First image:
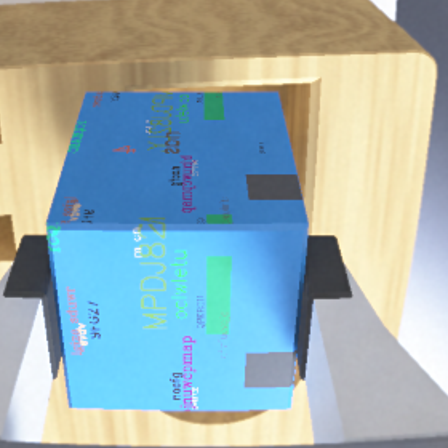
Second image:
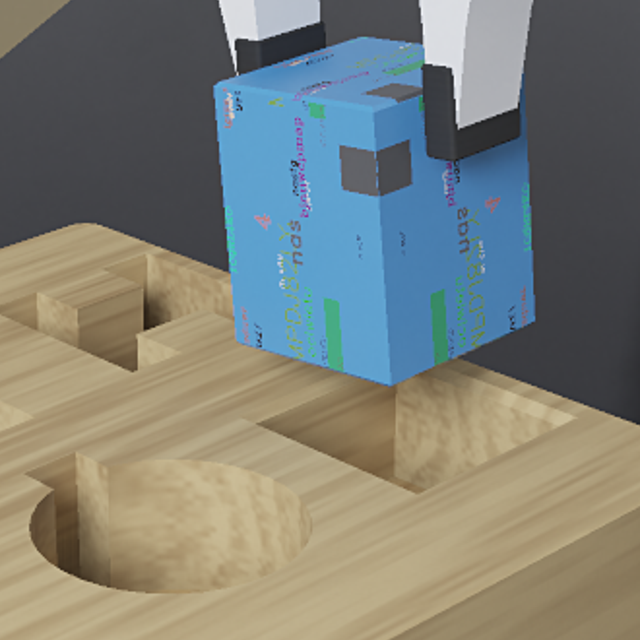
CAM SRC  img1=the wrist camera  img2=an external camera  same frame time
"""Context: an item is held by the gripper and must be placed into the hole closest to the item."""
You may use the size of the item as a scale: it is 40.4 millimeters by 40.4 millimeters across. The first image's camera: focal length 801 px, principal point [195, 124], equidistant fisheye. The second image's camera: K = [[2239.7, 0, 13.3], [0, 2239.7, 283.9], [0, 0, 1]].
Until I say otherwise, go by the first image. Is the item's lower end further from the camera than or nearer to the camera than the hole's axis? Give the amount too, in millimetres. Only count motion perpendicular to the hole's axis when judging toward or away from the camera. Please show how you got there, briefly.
The first image: leading end at [182, 174], hole at [223, 169]
The second image: leading end at [384, 335], hole at [406, 416]
Let g be the gap along the axis, d the offset away from the first image's camera, and s the offset to the right in the first image
s ≈ -9.6 mm
In the first image it looks -1.3 mm out along the axis: 0.48 g + 0.88 d + 0.05 s = -1.3
In the second image it looks 15.6 mm out along the axis: 0.9 g - 0.37 d - 0.21 s = 15.6
Solving: g = 12.0 mm, d = -7.5 mm
Answer: nearer, 7.5 mm
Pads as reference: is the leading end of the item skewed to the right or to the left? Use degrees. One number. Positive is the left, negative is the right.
0
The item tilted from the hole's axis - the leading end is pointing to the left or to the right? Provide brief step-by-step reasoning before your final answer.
Leading end at [182, 174]
50 mm back along its center line: [178, 318]
If it were straight, that would be at [206, 313]
The difference has a component of 28.3 px to the left
At about 5.95 px/mm, that's 28.3 / 5.95 = 4.8 mm
Its rear end leans asin(4.8 / 50) = 6° that way, so its leading end points to the right
Answer: right
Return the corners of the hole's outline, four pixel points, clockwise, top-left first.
[133, 93], [312, 85], [303, 236], [141, 246]
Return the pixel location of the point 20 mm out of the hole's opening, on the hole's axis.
[235, 212]
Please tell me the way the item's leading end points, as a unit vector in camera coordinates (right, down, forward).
[0.00, -0.43, 0.90]
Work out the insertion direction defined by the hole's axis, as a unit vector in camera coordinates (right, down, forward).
[-0.09, -0.41, 0.91]
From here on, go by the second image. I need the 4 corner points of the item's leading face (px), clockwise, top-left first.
[242, 344], [378, 288], [529, 325], [391, 387]
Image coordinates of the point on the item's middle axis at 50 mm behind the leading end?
[367, 84]
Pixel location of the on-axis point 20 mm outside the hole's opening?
[408, 320]
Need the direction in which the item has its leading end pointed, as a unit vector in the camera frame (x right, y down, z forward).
[0.11, 0.94, 0.31]
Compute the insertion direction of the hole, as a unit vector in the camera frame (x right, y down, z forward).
[0.04, 0.93, 0.37]
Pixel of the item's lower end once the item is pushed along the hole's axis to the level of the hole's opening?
[383, 391]
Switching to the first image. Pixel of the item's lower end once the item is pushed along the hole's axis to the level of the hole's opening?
[178, 150]
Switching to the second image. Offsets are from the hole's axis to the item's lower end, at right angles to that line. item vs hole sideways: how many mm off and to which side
4.4 mm, left
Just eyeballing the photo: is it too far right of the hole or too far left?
It's too far left.
